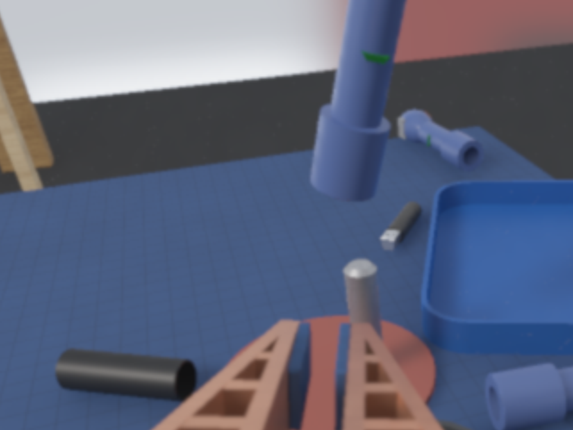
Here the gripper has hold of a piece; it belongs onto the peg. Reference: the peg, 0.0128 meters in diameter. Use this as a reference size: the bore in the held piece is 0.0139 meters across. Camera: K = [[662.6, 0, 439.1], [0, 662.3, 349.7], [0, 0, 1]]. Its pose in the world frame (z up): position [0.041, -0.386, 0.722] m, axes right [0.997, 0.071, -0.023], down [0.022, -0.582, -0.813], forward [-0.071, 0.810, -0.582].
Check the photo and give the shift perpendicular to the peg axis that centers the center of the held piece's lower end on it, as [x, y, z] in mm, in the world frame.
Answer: [1.3, 7.0, 0.0]
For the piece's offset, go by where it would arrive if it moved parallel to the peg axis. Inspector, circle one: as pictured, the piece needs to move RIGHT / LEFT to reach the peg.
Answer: Right
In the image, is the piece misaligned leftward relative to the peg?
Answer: Yes
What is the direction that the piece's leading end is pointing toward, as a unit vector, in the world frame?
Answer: [-0.28, 0.01, -0.96]
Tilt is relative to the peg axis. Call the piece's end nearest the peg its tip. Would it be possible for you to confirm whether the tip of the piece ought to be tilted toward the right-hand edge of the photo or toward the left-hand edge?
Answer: It ought to be tilted toward the right-hand edge.
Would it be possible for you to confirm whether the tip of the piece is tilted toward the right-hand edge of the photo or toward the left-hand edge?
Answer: It is tilted toward the left-hand edge.
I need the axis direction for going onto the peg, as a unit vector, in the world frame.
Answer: [0.00, 0.00, -1.00]
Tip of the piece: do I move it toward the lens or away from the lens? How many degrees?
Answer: Toward the lens, 4°
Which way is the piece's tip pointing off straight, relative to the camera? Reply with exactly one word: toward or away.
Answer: away
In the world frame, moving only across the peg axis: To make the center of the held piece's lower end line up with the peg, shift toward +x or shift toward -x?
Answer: +x
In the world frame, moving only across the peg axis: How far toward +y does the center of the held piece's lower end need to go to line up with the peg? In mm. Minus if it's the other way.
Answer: 7.0
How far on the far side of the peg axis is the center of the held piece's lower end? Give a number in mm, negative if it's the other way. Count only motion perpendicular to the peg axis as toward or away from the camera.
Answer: -6.6
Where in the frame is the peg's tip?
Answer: (359, 264)
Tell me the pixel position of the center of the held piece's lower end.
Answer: (343, 186)
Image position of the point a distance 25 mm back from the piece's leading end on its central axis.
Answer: (356, 117)
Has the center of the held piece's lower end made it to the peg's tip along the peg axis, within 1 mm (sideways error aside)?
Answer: no
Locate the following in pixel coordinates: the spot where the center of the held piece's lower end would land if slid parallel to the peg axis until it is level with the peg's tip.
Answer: (353, 273)
